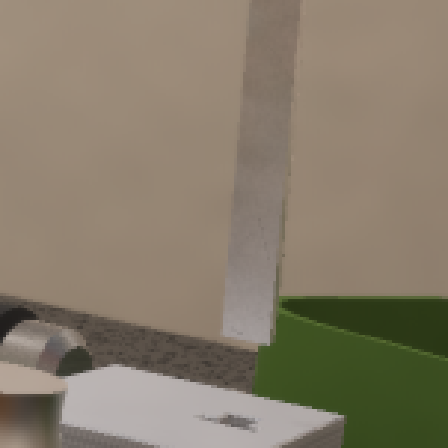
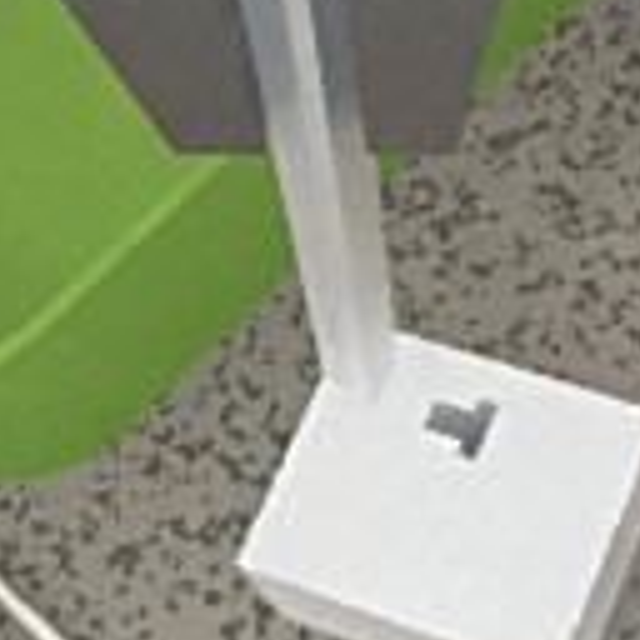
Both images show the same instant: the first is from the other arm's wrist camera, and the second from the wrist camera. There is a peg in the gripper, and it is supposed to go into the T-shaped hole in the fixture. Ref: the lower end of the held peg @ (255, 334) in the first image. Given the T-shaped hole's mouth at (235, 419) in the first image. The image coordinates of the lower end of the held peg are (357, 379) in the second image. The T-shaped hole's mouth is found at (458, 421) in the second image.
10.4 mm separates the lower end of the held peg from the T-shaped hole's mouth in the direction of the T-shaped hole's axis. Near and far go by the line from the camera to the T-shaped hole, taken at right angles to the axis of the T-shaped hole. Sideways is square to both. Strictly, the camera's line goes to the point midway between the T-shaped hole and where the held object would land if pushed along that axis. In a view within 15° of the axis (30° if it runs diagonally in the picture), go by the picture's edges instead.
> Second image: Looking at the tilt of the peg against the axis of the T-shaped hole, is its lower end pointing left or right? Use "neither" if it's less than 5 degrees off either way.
Left
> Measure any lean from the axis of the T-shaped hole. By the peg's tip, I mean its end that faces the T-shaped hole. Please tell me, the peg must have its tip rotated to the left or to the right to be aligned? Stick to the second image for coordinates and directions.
To the right.
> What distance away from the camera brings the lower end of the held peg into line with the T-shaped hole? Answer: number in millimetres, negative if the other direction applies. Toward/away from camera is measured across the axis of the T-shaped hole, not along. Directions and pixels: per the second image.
-5.4
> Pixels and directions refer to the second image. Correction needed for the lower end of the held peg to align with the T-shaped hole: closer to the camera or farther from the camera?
Closer
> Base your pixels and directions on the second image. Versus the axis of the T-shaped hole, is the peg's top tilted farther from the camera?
No
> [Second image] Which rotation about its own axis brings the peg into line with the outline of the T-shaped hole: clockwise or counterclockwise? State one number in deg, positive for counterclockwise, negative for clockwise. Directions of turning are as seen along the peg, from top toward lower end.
+1
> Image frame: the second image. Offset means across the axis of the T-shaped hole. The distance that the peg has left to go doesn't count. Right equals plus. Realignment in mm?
10.0 mm
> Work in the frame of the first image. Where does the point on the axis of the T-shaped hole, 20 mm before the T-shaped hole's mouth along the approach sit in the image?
(256, 277)
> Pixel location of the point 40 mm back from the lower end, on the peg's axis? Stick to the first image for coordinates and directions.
(279, 60)
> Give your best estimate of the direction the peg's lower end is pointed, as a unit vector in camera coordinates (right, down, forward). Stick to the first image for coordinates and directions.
[-0.08, 0.98, 0.20]
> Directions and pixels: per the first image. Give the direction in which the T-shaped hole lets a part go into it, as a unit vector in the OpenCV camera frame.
[-0.14, 0.99, 0.05]
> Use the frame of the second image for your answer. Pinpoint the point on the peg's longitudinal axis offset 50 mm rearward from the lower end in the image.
(318, 150)
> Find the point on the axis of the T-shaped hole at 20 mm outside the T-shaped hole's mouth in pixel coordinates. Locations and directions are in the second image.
(433, 347)
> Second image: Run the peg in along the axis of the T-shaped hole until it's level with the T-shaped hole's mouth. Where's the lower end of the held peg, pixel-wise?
(374, 415)
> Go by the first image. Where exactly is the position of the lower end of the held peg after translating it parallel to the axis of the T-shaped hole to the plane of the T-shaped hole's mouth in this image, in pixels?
(244, 405)
